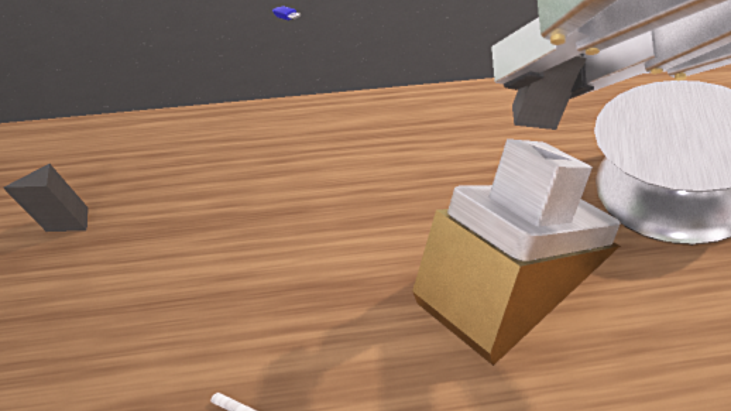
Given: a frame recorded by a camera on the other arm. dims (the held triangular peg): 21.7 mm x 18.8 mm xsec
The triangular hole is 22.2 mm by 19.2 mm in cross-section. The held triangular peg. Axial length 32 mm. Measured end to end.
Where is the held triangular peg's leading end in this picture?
x=527, y=120
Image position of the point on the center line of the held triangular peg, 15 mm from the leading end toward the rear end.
x=541, y=86
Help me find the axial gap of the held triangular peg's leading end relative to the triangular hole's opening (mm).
12.4
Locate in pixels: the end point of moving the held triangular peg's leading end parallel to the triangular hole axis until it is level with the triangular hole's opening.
x=518, y=148
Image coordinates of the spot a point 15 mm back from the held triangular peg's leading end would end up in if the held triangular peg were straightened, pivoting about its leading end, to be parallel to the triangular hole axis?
x=539, y=84
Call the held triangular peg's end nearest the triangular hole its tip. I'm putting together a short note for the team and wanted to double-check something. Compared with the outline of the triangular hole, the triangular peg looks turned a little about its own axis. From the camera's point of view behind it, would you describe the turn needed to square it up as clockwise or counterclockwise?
Counterclockwise
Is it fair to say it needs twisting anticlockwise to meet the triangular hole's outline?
Yes
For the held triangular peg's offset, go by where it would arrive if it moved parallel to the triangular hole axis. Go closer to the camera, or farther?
Farther.
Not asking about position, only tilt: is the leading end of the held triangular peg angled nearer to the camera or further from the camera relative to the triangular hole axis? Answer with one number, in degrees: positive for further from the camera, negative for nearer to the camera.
+9
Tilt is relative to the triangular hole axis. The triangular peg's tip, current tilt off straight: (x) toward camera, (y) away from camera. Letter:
y
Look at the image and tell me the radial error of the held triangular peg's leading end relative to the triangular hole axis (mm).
17.6
